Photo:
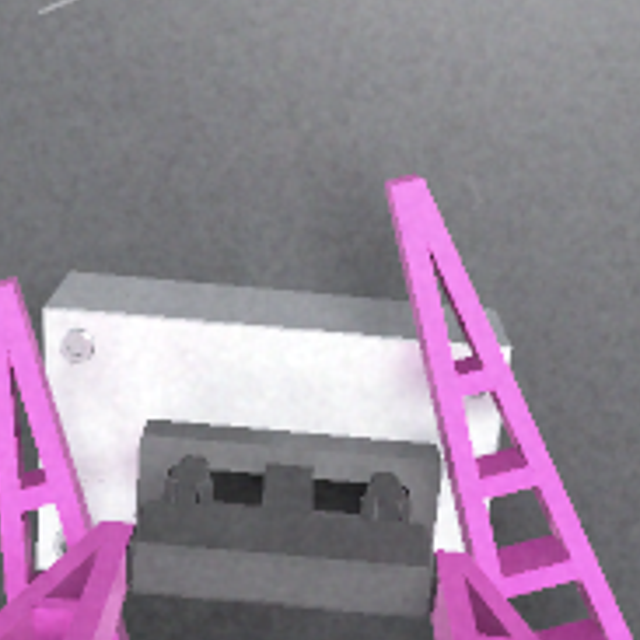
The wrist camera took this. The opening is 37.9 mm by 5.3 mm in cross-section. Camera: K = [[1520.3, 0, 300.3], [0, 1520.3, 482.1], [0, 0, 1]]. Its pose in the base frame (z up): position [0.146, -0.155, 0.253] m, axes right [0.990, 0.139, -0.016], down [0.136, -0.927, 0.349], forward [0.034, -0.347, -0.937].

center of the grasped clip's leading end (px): (289, 477)
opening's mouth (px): (288, 492)
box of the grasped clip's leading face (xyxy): [181, 454, 396, 499]
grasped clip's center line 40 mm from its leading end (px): (281, 582)
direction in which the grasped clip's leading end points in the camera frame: [0.02, -0.35, 0.94]
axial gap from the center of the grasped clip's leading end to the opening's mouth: 0.9 mm
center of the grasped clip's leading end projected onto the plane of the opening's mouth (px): (289, 475)
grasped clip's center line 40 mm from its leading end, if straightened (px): (282, 582)
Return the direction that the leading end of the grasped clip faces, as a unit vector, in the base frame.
[0.00, 0.00, -1.00]
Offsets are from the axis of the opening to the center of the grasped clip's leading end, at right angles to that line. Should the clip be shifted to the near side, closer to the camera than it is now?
No
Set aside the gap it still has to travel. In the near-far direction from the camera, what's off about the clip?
It's too near the camera.
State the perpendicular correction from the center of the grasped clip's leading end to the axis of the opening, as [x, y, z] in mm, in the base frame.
[0.2, -2.9, 0.0]
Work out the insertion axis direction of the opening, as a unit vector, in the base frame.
[0.00, 0.00, -1.00]
